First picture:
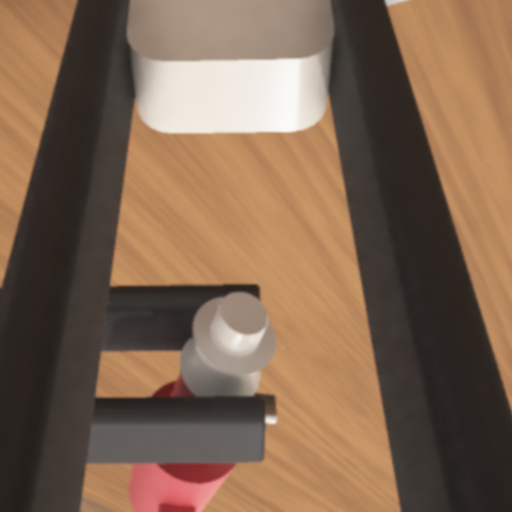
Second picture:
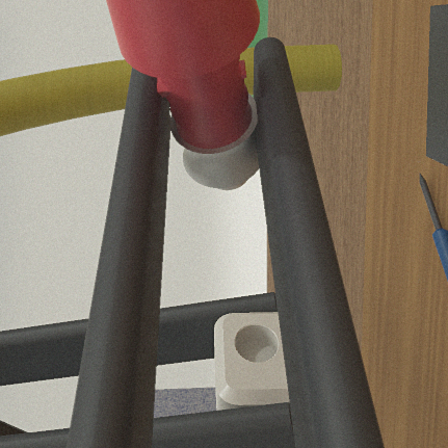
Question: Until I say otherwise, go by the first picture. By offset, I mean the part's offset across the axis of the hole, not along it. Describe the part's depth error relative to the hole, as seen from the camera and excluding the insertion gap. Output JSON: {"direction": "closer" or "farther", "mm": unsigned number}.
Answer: {"direction": "closer", "mm": 6}

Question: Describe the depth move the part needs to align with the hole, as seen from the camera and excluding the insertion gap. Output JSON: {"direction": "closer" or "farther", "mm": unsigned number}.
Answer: {"direction": "farther", "mm": 6}

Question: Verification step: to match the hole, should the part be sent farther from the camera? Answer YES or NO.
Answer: YES

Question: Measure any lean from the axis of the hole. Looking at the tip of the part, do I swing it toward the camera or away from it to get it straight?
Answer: Toward

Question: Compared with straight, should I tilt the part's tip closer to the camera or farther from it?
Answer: Closer to the camera.

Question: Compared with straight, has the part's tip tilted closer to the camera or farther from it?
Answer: Farther from the camera.

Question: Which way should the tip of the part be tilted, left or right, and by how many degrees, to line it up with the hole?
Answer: Left, 16 degrees

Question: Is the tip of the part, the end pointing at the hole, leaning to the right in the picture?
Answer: Yes
